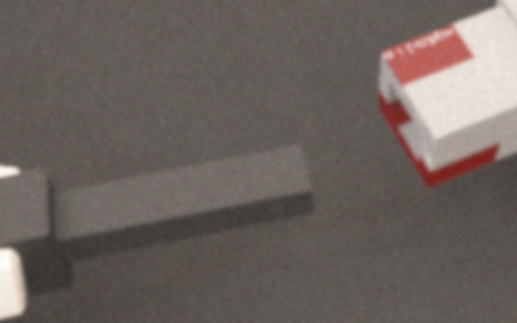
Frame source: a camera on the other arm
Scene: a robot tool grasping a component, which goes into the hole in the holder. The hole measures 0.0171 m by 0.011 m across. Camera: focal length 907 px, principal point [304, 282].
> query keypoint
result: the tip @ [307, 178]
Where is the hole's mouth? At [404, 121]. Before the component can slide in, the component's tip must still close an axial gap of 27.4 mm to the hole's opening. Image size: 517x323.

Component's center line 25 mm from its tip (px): [207, 198]
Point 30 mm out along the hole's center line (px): [293, 166]
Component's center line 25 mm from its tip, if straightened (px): [213, 216]
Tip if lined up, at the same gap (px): [303, 162]
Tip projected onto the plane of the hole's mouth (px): [407, 138]

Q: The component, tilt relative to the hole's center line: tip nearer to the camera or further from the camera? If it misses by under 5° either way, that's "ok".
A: Nearer

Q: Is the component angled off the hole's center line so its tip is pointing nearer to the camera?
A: Yes

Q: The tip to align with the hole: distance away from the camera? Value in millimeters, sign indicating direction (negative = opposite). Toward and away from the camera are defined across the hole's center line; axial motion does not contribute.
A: -2

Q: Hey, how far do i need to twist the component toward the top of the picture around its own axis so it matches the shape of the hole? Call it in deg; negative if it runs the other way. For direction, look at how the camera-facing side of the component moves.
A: -9
